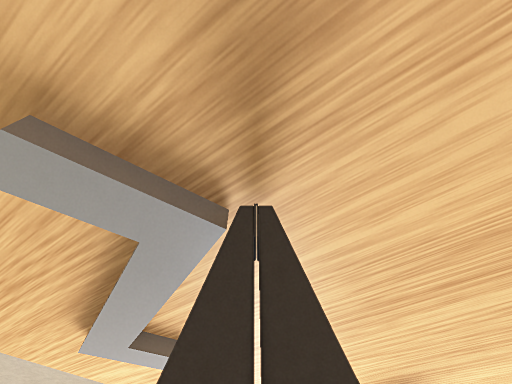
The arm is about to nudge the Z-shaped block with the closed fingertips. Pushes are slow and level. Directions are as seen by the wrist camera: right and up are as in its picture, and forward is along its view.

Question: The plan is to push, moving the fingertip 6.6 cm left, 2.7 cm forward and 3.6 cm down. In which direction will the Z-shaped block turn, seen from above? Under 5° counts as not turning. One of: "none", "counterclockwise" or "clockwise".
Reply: counterclockwise

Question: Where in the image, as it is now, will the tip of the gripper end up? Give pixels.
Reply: [133, 278]

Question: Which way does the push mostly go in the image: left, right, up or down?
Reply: left

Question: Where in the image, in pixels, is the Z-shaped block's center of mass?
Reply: [136, 297]

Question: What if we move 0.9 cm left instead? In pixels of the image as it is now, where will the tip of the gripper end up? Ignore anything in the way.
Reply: [235, 215]
